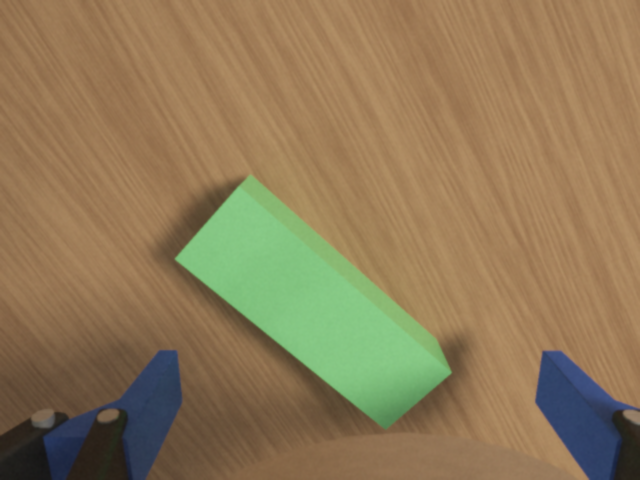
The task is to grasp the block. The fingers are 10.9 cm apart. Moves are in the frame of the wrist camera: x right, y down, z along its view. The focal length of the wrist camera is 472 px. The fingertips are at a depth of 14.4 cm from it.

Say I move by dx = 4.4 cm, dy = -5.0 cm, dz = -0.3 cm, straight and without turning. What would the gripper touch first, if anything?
The block

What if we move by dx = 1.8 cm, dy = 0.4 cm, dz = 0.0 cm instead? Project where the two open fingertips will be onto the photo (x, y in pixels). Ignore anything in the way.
[238, 391] and [597, 391]

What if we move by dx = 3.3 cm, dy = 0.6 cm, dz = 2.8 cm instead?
[292, 371] and [593, 371]
